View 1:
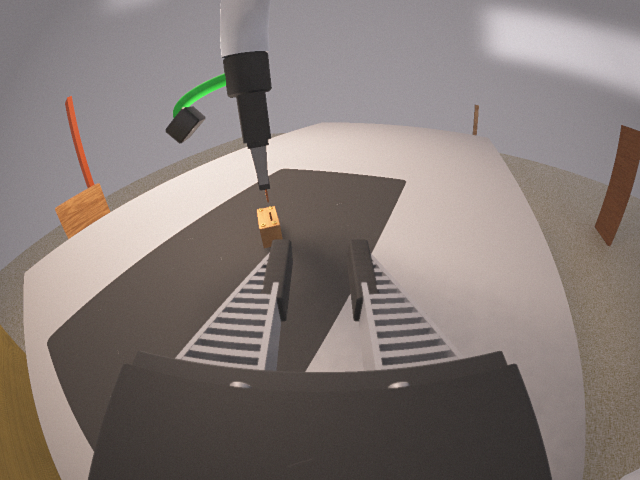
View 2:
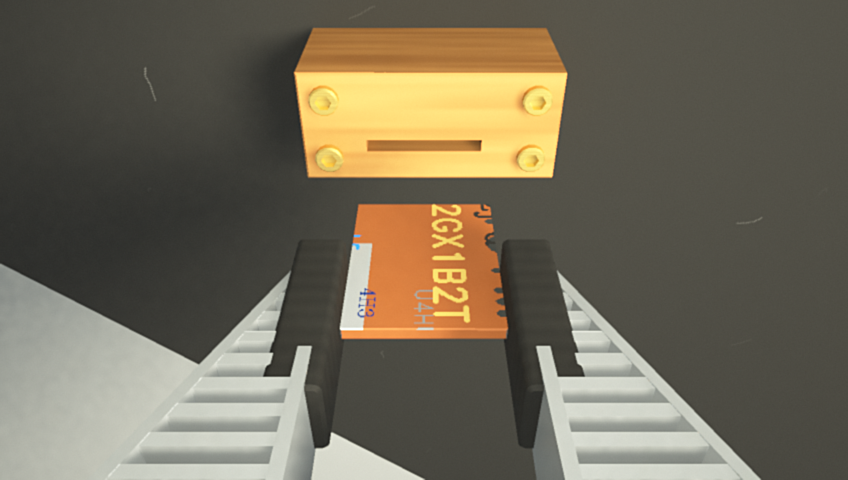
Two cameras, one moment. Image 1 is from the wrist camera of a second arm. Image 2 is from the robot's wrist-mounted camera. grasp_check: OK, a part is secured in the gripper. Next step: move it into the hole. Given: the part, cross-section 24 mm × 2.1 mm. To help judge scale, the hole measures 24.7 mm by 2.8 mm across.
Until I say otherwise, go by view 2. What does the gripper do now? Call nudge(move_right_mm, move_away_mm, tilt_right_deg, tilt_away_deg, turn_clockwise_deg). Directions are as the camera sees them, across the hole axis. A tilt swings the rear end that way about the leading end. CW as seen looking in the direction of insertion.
nudge(0.0, 0.0, 0, 0, 0)
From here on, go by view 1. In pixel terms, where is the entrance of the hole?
(270, 216)
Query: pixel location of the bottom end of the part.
(267, 198)
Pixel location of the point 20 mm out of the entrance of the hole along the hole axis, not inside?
(268, 201)
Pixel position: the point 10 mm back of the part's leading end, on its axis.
(266, 191)
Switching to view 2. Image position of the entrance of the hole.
(424, 145)
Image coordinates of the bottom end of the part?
(424, 208)
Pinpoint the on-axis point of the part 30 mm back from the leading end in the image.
(423, 324)
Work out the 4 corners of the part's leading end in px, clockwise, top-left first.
(358, 204), (489, 204), (488, 213), (359, 213)
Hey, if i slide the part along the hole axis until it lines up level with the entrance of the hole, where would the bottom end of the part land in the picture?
(424, 145)
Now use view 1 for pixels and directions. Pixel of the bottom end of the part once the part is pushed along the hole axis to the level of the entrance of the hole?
(270, 216)
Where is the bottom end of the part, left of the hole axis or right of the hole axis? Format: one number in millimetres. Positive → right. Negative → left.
0
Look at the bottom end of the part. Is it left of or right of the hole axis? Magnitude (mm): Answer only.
0 mm
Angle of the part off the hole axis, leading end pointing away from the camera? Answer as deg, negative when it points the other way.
0
